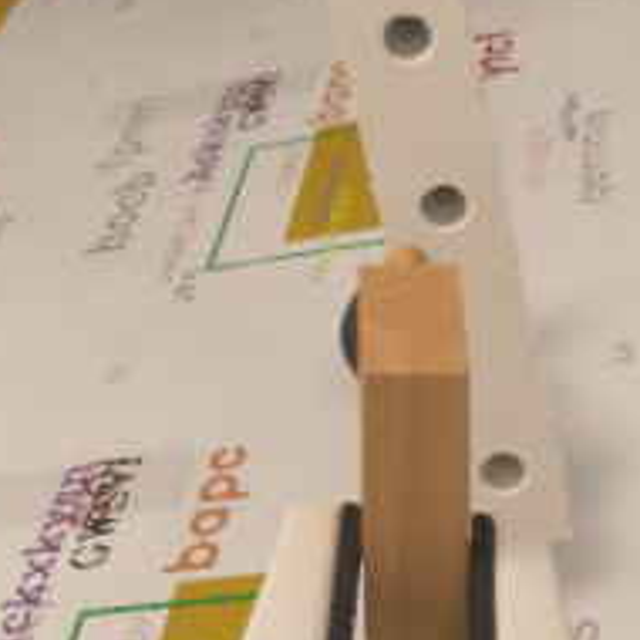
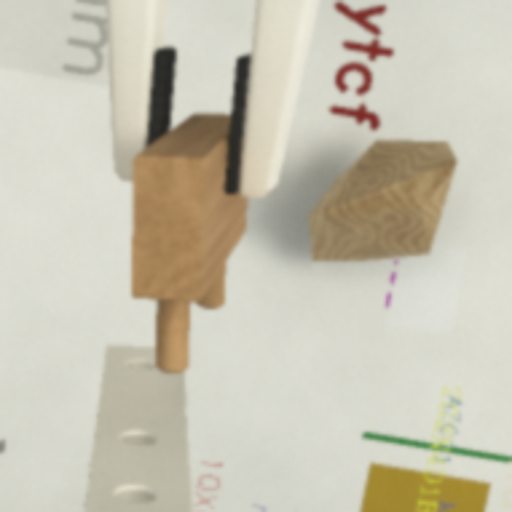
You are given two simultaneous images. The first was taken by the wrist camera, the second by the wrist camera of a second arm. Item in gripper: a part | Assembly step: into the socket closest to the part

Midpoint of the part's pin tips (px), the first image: (408, 406)
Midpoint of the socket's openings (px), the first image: (474, 344)
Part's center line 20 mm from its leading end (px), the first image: (412, 505)
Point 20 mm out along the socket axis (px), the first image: (480, 433)
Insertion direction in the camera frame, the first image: [0.07, -0.34, 0.94]
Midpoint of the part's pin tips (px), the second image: (192, 335)
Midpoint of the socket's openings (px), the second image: (140, 398)
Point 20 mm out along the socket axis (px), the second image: (145, 289)
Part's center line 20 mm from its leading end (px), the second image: (195, 223)
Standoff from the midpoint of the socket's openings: 12.1 mm
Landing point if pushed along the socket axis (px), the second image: (189, 401)
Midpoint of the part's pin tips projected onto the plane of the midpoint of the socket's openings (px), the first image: (408, 354)
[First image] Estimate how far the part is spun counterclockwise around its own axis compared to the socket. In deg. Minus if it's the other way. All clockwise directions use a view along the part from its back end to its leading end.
-11
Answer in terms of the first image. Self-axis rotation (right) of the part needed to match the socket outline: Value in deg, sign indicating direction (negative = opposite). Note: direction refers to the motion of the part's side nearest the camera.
-11
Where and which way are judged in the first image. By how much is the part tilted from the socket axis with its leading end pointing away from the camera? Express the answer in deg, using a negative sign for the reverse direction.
1
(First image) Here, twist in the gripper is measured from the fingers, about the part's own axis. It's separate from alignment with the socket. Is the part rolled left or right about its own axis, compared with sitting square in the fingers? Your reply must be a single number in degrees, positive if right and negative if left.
-3
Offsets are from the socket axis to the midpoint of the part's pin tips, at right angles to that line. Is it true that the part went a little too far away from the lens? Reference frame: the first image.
Yes
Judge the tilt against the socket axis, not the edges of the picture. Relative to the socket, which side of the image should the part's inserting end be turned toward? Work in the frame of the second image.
Left
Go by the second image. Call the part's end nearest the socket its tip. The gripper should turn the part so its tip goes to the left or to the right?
So the tip goes to the left.
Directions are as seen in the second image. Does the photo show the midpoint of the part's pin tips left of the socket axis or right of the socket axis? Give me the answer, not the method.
Right
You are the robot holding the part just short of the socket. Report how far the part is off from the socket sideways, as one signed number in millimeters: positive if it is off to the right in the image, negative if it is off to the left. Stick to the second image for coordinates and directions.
+8.6 mm
